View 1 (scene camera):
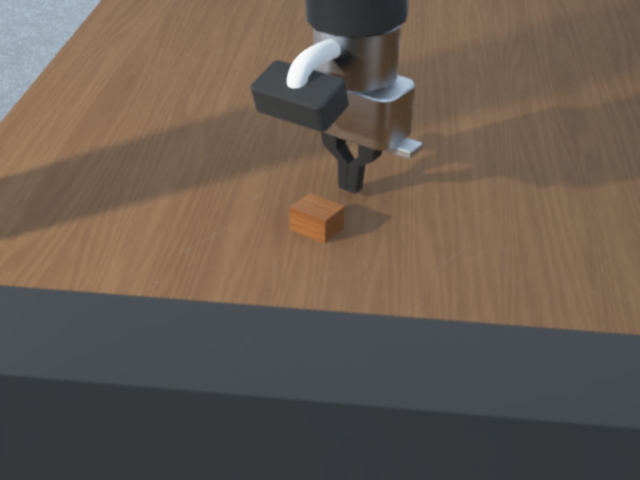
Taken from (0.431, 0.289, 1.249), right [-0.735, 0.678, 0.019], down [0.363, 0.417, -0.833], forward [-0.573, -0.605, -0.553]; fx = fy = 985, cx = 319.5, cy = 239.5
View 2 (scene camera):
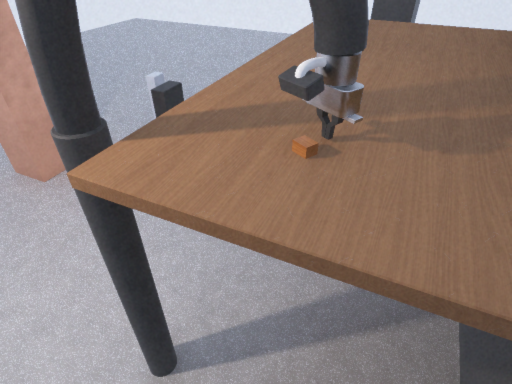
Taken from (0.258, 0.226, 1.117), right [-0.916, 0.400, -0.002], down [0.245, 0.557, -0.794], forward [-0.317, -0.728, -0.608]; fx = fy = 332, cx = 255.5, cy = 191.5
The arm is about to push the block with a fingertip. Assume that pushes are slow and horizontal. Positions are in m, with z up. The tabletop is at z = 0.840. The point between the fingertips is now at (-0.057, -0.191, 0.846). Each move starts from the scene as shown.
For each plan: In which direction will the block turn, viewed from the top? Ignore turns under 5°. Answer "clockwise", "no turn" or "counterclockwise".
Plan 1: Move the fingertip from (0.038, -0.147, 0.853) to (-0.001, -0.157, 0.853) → counterclockwise
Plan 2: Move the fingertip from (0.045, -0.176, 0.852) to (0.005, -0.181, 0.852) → clockwise
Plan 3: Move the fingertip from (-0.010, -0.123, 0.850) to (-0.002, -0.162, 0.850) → no turn
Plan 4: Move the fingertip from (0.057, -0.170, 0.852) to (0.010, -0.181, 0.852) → clockwise
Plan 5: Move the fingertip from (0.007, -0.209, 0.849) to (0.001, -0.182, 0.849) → no turn
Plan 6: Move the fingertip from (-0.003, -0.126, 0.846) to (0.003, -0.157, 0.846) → clockwise
